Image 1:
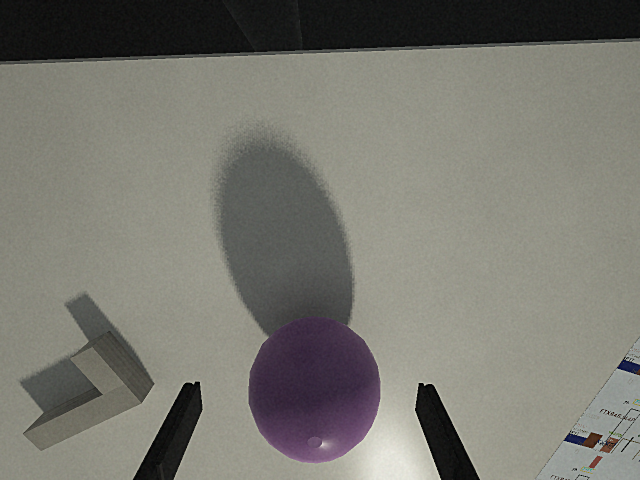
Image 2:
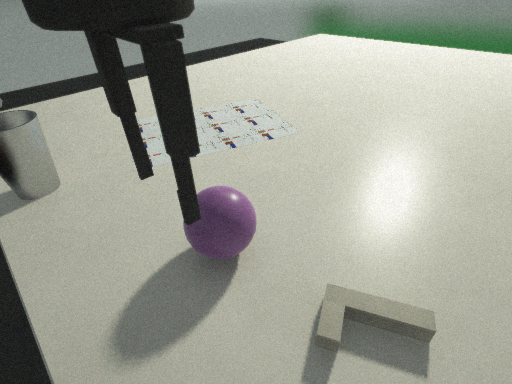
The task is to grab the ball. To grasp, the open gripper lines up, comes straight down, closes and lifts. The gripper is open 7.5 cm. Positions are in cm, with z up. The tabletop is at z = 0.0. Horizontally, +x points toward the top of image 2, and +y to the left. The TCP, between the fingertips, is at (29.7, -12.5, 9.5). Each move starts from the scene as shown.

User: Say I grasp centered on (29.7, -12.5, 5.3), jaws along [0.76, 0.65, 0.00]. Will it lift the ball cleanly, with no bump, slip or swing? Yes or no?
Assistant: No

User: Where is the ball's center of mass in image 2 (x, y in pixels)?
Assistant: (220, 221)

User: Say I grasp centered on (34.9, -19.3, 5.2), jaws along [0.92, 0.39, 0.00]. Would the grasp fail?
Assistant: Yes.

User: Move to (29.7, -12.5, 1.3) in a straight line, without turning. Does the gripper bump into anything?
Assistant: No
